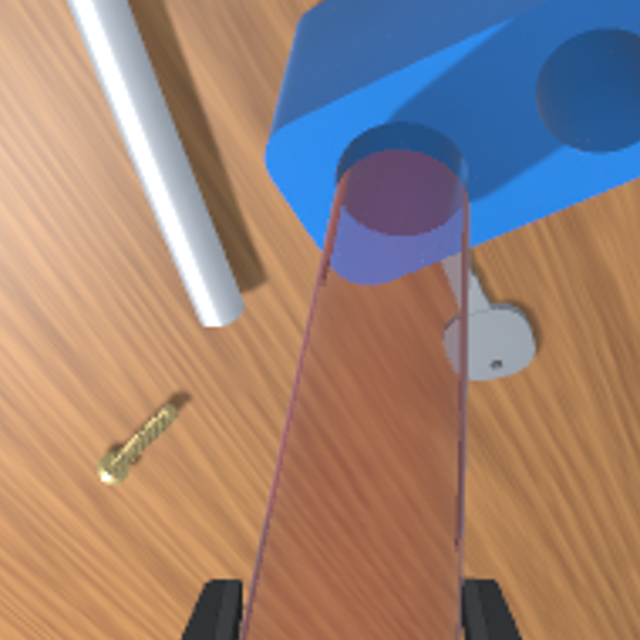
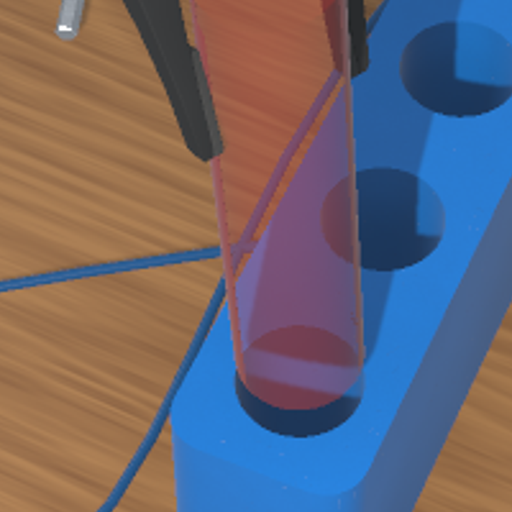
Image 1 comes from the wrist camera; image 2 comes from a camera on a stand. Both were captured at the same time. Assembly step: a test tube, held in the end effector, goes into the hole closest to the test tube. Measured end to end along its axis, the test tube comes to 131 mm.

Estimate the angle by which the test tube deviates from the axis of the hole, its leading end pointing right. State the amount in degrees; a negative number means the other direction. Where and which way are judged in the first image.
3
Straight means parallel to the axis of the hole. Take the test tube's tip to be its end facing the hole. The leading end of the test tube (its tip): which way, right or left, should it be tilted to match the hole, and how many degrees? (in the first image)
Left, 3°
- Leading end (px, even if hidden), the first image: (401, 206)
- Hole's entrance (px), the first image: (401, 181)
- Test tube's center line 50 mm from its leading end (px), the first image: (382, 373)
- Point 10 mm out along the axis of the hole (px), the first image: (401, 206)
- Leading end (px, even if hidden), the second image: (299, 355)
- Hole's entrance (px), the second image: (299, 380)
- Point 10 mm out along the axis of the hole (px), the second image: (299, 355)
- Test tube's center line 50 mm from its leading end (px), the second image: (288, 225)
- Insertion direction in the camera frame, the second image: [0.01, 0.58, 0.82]
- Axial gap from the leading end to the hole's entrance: 10 mm
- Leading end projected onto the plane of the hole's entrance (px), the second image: (299, 380)
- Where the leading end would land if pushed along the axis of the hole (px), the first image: (401, 181)
